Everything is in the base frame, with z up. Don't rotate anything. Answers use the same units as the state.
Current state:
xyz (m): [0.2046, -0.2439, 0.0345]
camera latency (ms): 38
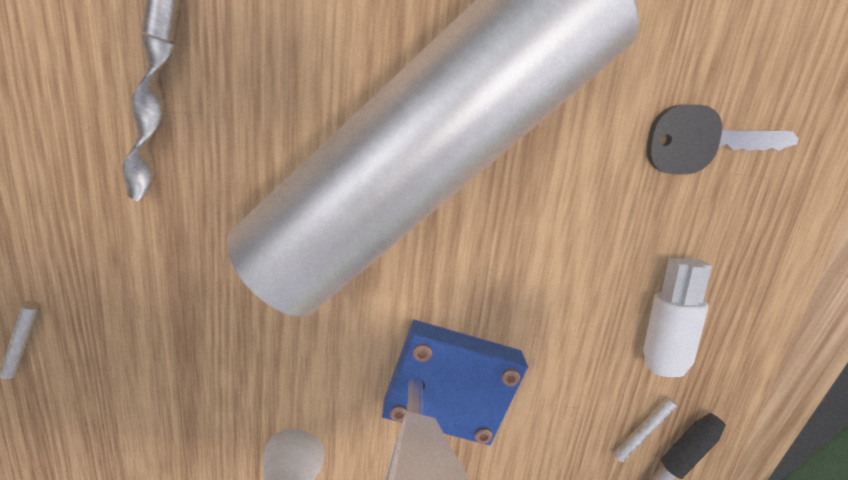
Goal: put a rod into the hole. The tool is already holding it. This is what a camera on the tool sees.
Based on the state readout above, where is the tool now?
[0.2046, -0.2439, 0.0345]
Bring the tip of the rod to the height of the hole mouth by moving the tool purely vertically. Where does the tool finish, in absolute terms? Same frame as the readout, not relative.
[0.2046, -0.2439, 0.0342]
